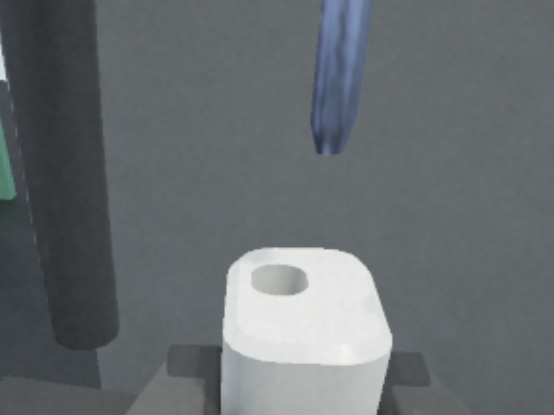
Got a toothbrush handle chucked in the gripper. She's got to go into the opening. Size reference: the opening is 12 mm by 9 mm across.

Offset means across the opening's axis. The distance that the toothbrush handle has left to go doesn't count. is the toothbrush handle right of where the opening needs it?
yes
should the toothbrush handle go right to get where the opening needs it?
no
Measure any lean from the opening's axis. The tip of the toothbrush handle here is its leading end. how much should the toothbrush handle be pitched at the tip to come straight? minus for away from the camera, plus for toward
-3°
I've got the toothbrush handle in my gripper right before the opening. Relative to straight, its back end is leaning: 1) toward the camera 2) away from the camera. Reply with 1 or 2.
2
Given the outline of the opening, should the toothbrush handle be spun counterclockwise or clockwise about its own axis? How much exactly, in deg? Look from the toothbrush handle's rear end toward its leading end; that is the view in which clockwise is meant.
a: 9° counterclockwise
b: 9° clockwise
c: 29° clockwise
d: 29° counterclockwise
d
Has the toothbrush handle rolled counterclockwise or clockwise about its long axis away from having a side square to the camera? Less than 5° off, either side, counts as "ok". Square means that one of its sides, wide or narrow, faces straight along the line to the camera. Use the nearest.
clockwise
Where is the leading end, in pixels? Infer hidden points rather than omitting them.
(330, 151)
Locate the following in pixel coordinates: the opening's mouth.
(279, 279)
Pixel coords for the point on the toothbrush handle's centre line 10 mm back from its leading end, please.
(340, 66)
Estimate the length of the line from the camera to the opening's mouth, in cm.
10.4 cm
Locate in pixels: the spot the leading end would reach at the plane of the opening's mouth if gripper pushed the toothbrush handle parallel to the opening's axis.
(313, 280)
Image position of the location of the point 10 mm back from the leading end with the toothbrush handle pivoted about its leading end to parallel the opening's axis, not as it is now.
(341, 67)
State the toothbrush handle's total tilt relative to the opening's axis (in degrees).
3
